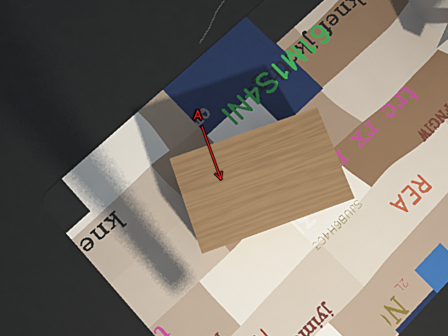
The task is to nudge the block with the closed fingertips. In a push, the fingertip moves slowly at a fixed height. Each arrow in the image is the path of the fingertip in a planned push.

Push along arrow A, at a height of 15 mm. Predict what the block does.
It slides, and turns counterclockwise by about 25° (seen from above).
